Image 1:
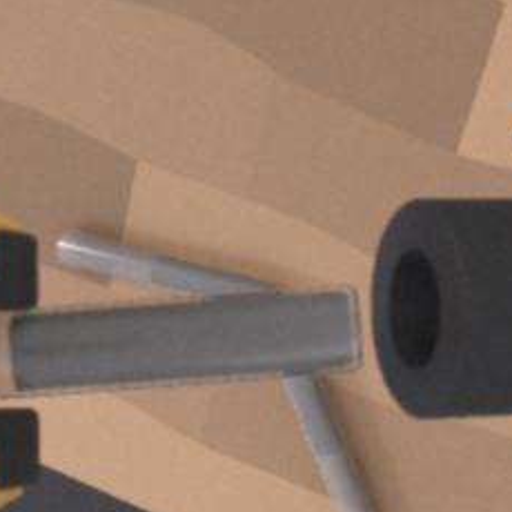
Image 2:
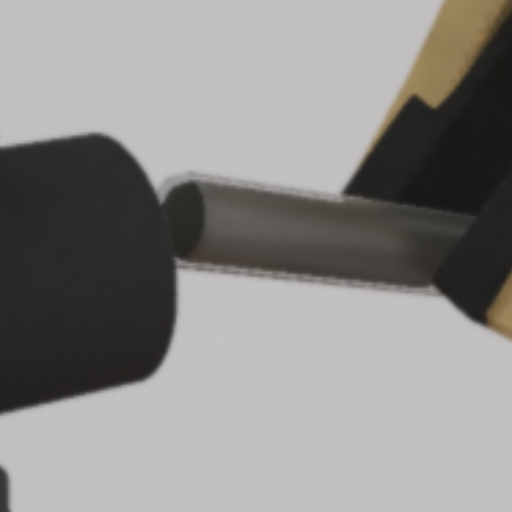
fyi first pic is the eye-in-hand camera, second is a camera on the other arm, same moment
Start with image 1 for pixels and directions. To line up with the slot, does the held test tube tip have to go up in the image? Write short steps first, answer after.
Tip at [358, 327], slot at [413, 309]
Gap along the axis ≈ 6.5 mm
Pushed straight in, it lands at [421, 325]
Its miss has a component of 16.8 px down in the image
Scale that way ≈ 10.6 px/mm
Offset = 16.8 / 10.6 = 1.6 mm
Answer: yes

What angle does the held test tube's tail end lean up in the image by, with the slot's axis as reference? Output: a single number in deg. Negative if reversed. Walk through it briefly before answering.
Tip at [358, 327]
30 mm back along its center line: [34, 351]
If it were straight, that would be at [37, 336]
The difference has a component of 16.1 px down in the image
At about 11.19 px/mm, that's 16.1 / 11.19 = 1.4 mm
Its tail end leans asin(1.4 / 30) = 3° that way, so its tip points up in the image
Answer: -3

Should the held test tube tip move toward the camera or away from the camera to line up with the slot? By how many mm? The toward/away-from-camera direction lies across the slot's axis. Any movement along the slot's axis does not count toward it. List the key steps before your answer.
Image 1: tip at [358, 327], slot at [413, 309]
Image 2: tip at [175, 219], slot at [116, 257]
Let g be the gap along the axis, d the offset away from image 1's camera, and s the offset downward in image 1
s ≈ 1.6 mm
In image 1 it looks 5.1 mm out along the axis: 0.9 g + 0.43 d = 5.1
In image 2 it looks -2.3 mm across the axis (down is positive): 0.81 d - 0.58 s = -2.3
Solving: g = 6.5 mm, d = -1.7 mm
Answer: 1.7 mm away

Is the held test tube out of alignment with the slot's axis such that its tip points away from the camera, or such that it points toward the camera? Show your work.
If it were straight, the held test tube would be seen about 67° from end-on
It's seen about 85° from end-on
Its tail end leans 85 - 67 = 18° away from the camera, so its tip points toward the camera
Answer: toward

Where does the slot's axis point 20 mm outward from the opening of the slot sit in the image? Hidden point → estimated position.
[212, 314]

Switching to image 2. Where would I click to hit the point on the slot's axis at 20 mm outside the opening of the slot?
[313, 219]

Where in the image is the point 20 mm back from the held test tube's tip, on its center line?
[338, 240]

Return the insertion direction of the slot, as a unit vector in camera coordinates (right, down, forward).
[-0.84, 0.17, -0.51]

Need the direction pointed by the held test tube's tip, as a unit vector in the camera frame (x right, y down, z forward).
[-0.72, -0.08, -0.69]

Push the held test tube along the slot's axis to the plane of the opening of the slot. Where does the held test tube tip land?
[109, 231]

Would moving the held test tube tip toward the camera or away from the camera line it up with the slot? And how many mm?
0.3 mm toward

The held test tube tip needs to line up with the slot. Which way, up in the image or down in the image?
down

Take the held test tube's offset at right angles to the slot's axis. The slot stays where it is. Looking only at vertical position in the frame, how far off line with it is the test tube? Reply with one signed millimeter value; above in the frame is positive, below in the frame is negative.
+2.3 mm
